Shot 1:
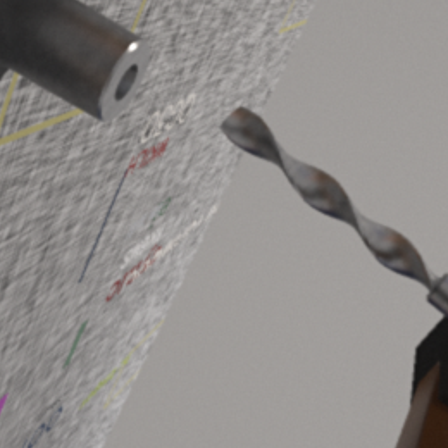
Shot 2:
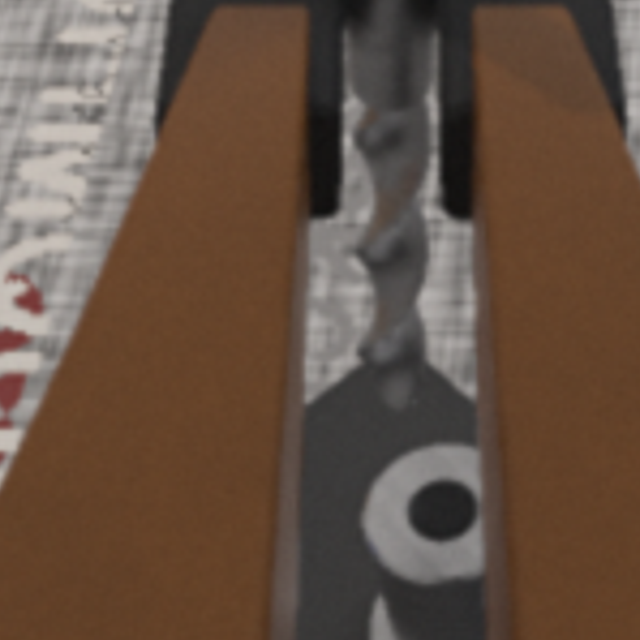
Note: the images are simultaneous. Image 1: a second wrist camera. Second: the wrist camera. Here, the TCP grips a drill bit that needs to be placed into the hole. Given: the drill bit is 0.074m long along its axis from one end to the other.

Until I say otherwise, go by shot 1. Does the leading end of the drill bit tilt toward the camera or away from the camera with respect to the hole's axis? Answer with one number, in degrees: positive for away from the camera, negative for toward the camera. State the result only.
1
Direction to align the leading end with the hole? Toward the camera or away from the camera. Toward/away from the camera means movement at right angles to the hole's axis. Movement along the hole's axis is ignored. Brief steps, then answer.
Shot 1: leading end at (230, 116), hole at (126, 82)
Shot 2: leading end at (390, 382), hole at (442, 510)
Let g be the gap along the axis, d the offset away from shot 1's camera, and s the offset downward in shot 1
s ≈ -3.5 mm
In shot 1 it looks 15.0 mm out along the axis: 0.96 g + 0.29 d = 15.0
In shot 2 it looks -1.9 mm across the axis (right is positive): 0.59 d + 0.81 s = -1.9
Solving: g = 15.1 mm, d = 1.6 mm
Answer: toward
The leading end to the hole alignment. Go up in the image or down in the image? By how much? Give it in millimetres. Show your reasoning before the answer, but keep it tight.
Leading end at (230, 116), hole at (126, 82)
Gap along the axis ≈ 15.2 mm
Pushed straight in, it lands at (140, 63)
Its miss has a component of 23.3 px up in the image
Scale that way ≈ 6.62 px/mm
Offset = 23.3 / 6.62 = 3.5 mm
Answer: down, 3.5 mm
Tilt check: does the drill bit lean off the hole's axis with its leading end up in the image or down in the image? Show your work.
Leading end at (230, 116)
30 mm back along its center line: (382, 241)
If it were straight, that would be at (399, 216)
The difference has a component of 30.4 px down in the image
At about 6.28 px/mm, that's 30.4 / 6.28 = 4.8 mm
Its tail end leans asin(4.8 / 30) = 9° that way, so its leading end points up in the image
Answer: up
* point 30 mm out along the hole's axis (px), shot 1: (303, 185)
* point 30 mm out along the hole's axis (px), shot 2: (396, 300)
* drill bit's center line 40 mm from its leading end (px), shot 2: (390, 90)
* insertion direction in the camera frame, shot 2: [0.13, 0.68, 0.72]
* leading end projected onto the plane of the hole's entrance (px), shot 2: (414, 483)
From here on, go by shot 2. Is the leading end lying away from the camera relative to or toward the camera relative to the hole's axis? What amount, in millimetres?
away, 3.3 mm
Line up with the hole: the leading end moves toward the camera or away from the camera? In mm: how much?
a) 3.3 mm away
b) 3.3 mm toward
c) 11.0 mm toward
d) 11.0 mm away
b
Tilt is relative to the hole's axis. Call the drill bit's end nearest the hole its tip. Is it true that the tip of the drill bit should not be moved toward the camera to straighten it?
No
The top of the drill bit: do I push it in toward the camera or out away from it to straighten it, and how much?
Out away from the camera, 7 degrees
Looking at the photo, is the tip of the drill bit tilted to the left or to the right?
To the left.
